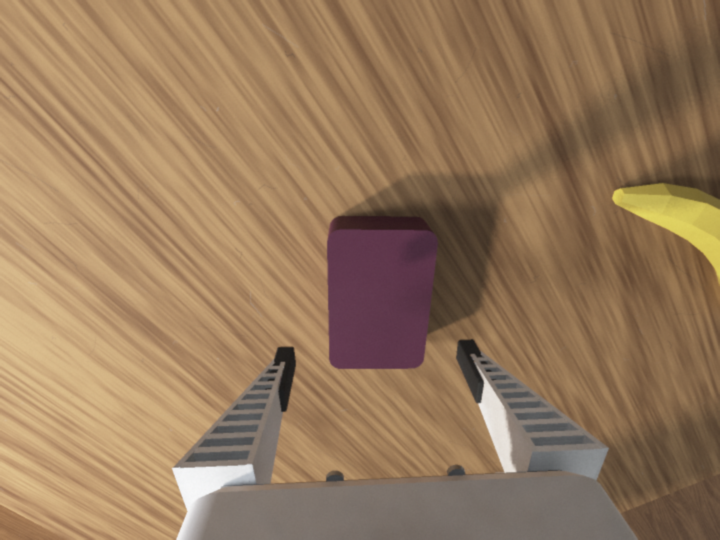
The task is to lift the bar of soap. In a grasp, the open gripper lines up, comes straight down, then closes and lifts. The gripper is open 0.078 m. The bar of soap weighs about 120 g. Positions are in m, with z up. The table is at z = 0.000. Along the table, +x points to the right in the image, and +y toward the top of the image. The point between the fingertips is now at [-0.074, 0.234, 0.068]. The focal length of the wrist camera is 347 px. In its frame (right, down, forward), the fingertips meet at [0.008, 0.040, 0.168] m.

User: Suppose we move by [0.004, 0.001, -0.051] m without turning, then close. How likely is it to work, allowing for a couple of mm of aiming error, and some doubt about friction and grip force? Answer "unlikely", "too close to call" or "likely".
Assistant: likely

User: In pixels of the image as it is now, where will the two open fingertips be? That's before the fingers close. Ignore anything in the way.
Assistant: [313, 301] and [440, 296]

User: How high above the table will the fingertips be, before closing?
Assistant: 0.017 m
